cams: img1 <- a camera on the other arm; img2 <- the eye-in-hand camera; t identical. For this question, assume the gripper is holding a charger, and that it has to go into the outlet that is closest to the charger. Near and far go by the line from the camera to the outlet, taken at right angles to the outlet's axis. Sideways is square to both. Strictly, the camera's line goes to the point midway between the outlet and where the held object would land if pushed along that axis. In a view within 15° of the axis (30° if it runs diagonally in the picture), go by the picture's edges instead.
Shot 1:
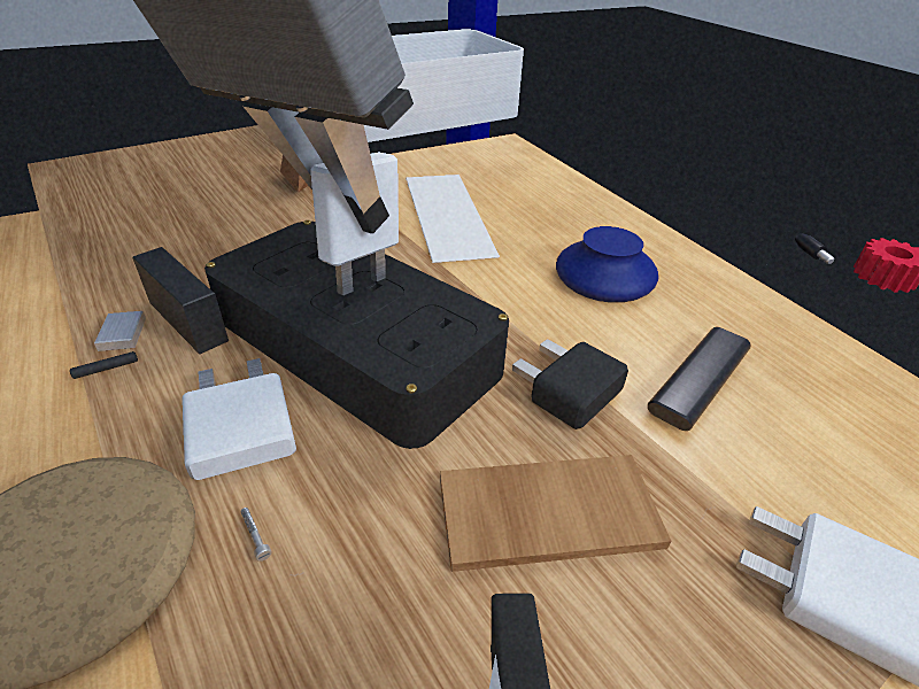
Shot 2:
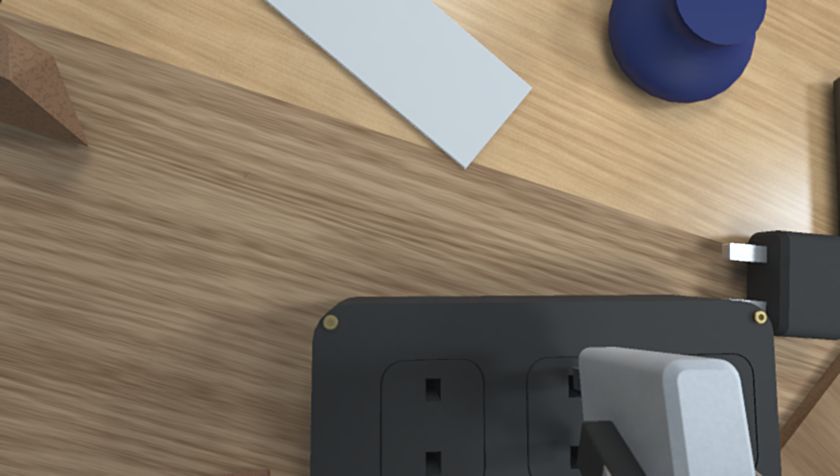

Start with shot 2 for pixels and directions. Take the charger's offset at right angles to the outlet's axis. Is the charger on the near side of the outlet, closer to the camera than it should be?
Yes
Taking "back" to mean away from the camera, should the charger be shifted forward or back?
back
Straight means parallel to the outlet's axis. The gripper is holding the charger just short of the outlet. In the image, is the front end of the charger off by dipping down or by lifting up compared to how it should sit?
down
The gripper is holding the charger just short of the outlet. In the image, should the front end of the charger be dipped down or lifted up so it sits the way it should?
up
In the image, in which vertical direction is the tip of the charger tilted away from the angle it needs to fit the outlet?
Down
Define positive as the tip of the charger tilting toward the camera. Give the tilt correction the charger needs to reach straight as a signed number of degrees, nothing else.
9
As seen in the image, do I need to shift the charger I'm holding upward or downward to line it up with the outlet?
downward
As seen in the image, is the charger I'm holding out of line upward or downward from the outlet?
upward
